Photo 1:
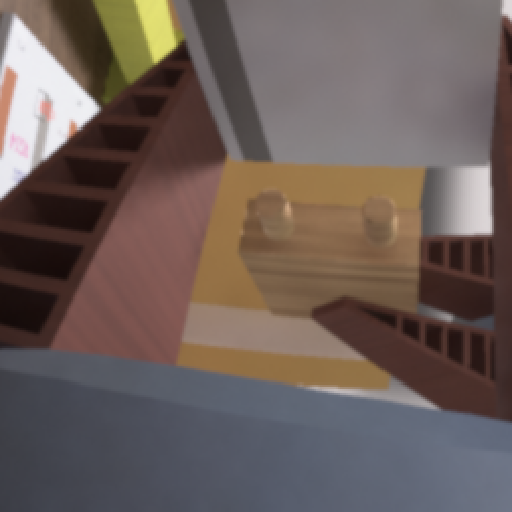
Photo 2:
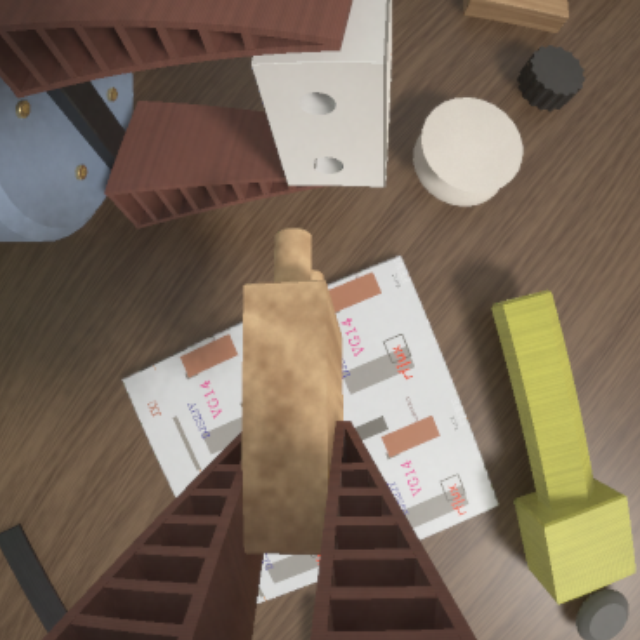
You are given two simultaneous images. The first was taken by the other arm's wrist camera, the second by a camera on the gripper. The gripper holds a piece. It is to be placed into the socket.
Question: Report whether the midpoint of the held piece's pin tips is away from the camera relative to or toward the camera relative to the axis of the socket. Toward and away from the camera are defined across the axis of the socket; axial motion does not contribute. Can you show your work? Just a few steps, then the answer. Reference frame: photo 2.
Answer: Photo 2: tip at [301, 255], socket at [322, 137]
Photo 1: tip at [323, 205], socket at [353, 117]
Let g be the gap along the axis, d the offset away from photo 2's camera, and s the offset to the right in photo 2
s ≈ -2.1 mm
In photo 2 it looks 28.5 mm out along the axis: 0.81 g + 0.59 d + 0.01 s = 28.5
In photo 1 it looks -10.1 mm across the axis (right is positive): -1.0 d + 0.05 s = -10.1
Solving: g = 27.9 mm, d = 10.0 mm
Answer: Away
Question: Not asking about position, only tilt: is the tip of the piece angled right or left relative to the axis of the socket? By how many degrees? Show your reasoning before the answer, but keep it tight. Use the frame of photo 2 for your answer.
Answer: Tip at [301, 255]
50 mm back along its center line: [302, 469]
If it were straight, that would be at [282, 469]
The difference has a component of 19.3 px right
At about 4.51 px/mm, that's 19.3 / 4.51 = 4.3 mm
Its tail end leans asin(4.3 / 50) = 5° that way, so its tip points left
Answer: 5° left
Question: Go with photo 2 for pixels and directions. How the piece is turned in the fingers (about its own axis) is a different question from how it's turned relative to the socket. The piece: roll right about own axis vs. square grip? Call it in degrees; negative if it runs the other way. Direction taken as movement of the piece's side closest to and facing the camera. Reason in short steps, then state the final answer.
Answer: Across its tip, its midline runs from [285, 256] to [317, 254]
Square in the fingers, that would run from [285, 256] to [317, 254]
So it's rolled about 0°
Answer: 0
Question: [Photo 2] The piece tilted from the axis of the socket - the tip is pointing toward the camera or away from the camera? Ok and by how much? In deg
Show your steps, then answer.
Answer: If it were straight, the piece would be seen about 67° from end-on
It's seen about 68° from end-on
Its tail end leans 68 - 67 = 1° away from the camera, so its tip points toward the camera
Answer: 1° toward
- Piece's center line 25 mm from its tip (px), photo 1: [333, 249]
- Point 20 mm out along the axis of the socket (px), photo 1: [362, 175]
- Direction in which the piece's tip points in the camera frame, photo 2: [-0.02, -1.00, 0.08]
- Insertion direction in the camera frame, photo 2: [0.07, -0.99, 0.12]
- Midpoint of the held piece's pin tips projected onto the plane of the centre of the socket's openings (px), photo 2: [311, 158]
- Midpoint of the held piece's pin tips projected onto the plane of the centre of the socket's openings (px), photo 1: [305, 130]
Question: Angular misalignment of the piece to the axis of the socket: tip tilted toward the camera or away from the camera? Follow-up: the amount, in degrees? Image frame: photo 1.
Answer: 5° toward
